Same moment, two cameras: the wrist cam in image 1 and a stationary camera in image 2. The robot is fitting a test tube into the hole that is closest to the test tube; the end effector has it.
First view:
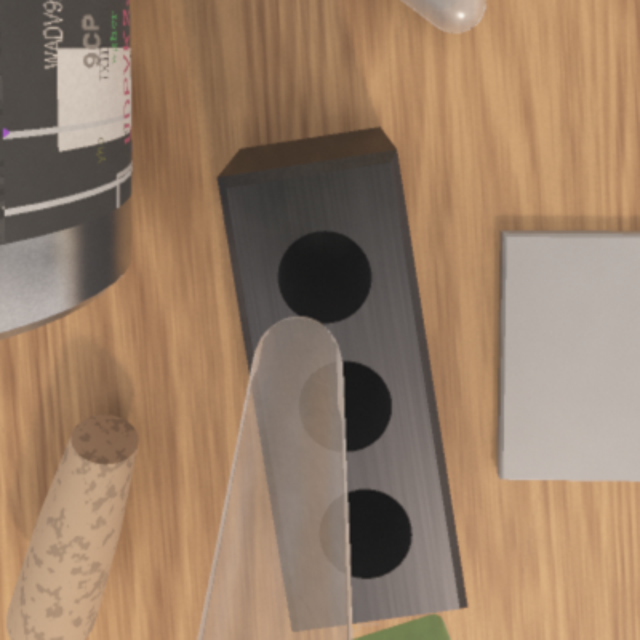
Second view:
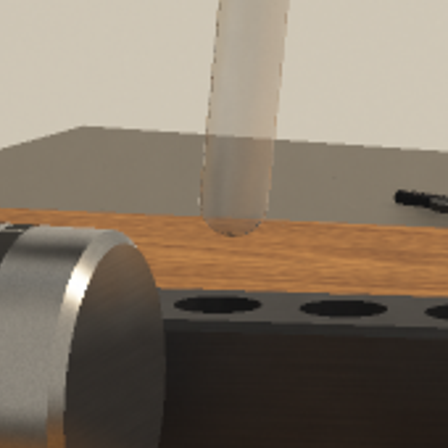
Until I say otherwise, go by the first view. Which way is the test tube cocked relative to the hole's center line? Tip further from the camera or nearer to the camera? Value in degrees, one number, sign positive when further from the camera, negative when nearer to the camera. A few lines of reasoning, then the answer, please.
If it were straight, the test tube would be seen about 28° from end-on
It's seen about 34° from end-on
Its tail end leans 34 - 28 = 6° further from the camera, so its tip points nearer to the camera
So: -6
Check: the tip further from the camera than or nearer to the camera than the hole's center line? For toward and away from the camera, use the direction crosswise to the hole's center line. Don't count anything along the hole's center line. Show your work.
The first view: tip at [299, 338], hole at [324, 277]
The second view: tip at [230, 235], hole at [218, 304]
Let g be the gap along the axis, d the offset away from the first view's camera, and s the offset to the right in the first view
s ≈ -3.6 mm
In the first view it looks 8.3 mm out along the axis: 0.38 g + 0.92 d + 0.04 s = 8.3
In the second view it looks 12.2 mm out along the axis: 0.98 g - 0.07 d + 0.18 s = 12.2
Solving: g = 13.4 mm, d = 3.7 mm
So: further
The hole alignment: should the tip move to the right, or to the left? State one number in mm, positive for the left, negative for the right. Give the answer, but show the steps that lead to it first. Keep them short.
Tip at [299, 338], hole at [324, 277]
Gap along the axis ≈ 13.3 mm
Pushed straight in, it lands at [302, 297]
Its miss has a component of 21.2 px to the left
Scale that way ≈ 5.94 px/mm
Offset = 21.2 / 5.94 = 3.6 mm
So: -3.6
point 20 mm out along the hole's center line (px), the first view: [325, 338]
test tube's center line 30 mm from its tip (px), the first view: [283, 538]
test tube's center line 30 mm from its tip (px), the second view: [247, 67]
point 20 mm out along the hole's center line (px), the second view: [217, 193]
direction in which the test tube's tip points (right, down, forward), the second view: [-0.12, 0.96, 0.25]
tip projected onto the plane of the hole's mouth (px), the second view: [230, 309]
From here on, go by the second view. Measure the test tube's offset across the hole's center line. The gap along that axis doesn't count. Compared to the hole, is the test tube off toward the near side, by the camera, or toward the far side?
Toward the near side, 4.6 mm.
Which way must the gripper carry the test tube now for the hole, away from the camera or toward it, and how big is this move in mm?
Away from the camera, 4.6 mm.
